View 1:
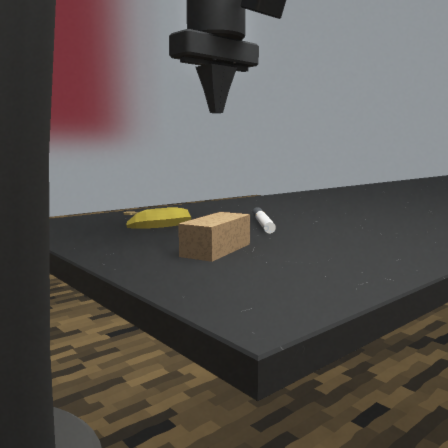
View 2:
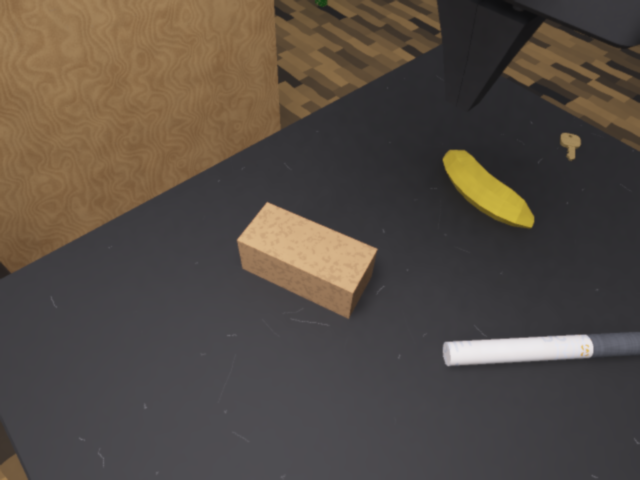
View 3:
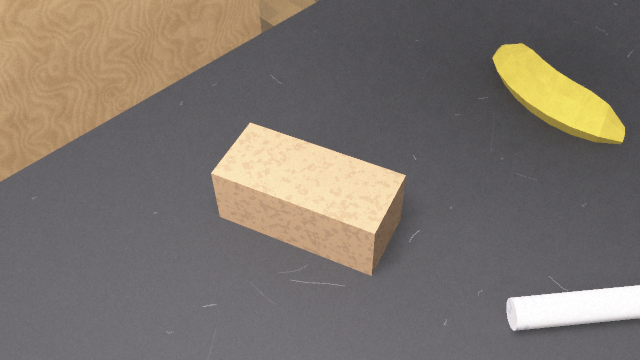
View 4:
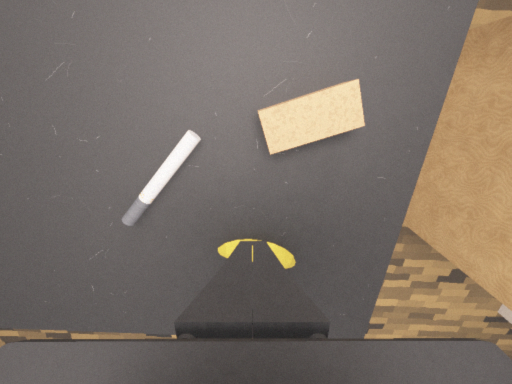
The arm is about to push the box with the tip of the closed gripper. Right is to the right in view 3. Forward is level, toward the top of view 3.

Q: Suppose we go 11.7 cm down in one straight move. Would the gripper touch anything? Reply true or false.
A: false
